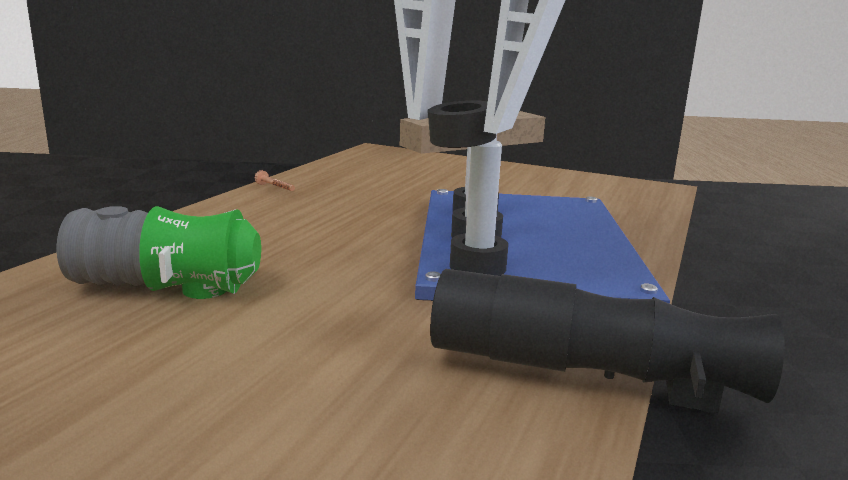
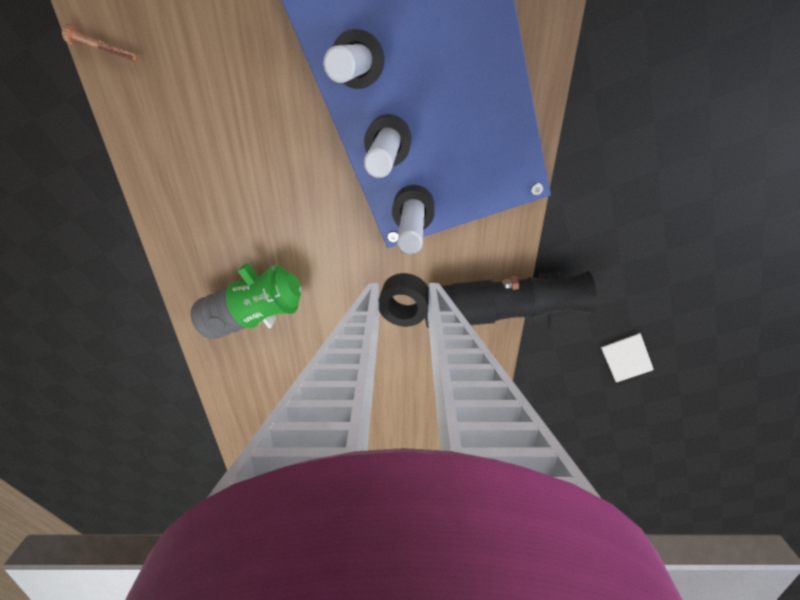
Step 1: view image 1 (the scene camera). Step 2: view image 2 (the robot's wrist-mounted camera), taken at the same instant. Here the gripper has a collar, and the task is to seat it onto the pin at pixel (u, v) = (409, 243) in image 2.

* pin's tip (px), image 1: (486, 141)
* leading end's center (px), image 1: (463, 139)
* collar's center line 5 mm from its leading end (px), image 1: (462, 122)
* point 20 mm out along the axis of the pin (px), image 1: (491, 77)
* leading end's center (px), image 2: (406, 292)
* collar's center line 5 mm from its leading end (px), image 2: (404, 300)
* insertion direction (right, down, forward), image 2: [0.06, -0.55, 0.84]
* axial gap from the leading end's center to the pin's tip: 3.9 mm
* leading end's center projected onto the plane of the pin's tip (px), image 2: (406, 288)
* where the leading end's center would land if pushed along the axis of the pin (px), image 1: (462, 152)
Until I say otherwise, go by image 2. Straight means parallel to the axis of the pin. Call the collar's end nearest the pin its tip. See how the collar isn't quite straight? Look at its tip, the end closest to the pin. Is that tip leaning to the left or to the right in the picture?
Right
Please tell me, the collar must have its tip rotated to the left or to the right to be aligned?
To the left.
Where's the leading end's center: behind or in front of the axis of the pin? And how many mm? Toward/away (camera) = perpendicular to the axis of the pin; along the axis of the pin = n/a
19.6 mm behind
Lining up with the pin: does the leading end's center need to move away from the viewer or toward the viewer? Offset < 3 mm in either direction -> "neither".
toward
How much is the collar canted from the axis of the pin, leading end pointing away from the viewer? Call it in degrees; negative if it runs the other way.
-6
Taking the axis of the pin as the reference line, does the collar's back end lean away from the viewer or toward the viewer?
away
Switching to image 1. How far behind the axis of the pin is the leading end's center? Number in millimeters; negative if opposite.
-18.2
